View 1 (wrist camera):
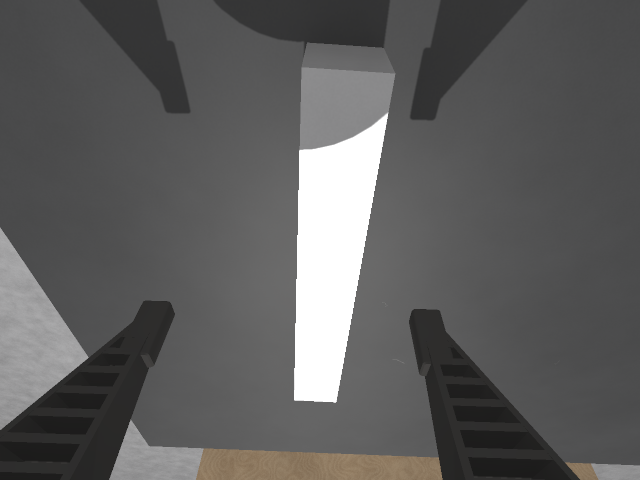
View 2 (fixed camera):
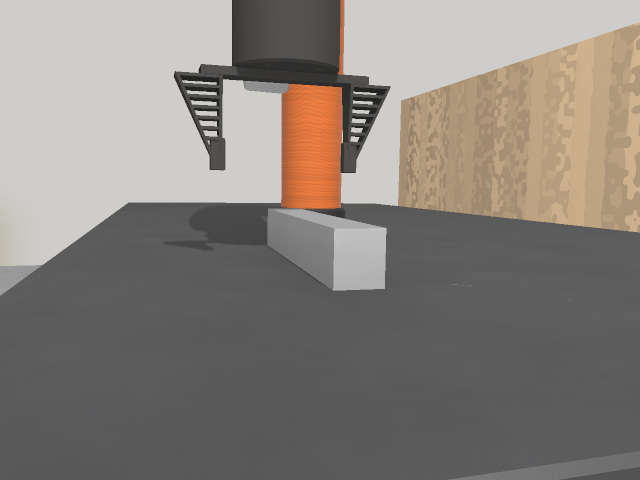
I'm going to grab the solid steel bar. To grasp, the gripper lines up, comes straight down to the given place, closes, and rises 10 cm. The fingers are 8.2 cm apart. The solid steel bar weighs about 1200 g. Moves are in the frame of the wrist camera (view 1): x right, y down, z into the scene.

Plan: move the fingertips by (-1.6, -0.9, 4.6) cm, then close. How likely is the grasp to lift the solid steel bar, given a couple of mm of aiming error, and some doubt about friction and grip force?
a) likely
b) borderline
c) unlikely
b

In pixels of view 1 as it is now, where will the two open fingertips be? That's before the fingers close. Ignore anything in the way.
(179, 270) and (352, 275)

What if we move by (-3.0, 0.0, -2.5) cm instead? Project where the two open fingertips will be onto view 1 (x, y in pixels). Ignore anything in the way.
(27, 325) and (323, 334)

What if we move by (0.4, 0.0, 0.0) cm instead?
(183, 307) and (420, 315)

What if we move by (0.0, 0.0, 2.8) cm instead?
(200, 295) and (393, 301)
